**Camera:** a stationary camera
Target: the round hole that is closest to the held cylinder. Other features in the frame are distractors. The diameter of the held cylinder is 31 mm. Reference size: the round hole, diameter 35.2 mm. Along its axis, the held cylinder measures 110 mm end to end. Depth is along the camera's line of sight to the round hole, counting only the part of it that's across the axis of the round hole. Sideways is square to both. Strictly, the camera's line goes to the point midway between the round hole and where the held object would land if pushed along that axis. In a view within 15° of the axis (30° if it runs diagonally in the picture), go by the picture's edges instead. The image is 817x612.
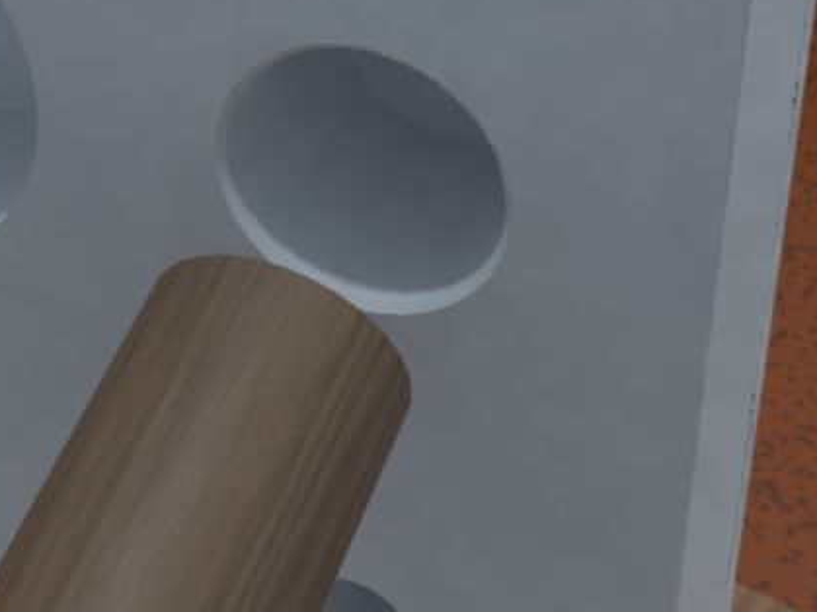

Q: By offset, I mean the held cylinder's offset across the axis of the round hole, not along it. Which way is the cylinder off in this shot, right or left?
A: It's off to the right.
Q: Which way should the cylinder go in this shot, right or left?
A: It should go left.
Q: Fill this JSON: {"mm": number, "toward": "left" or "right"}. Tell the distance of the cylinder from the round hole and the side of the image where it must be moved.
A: {"mm": 3, "toward": "left"}
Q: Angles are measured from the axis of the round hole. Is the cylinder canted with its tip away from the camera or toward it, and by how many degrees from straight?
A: Tip toward the camera, 13.1°
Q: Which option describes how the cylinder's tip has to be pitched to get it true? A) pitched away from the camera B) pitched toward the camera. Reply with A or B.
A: A
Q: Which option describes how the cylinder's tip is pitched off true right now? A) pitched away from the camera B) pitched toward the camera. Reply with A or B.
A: B
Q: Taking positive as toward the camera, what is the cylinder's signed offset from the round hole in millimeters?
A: -6 mm
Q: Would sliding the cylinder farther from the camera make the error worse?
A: Yes
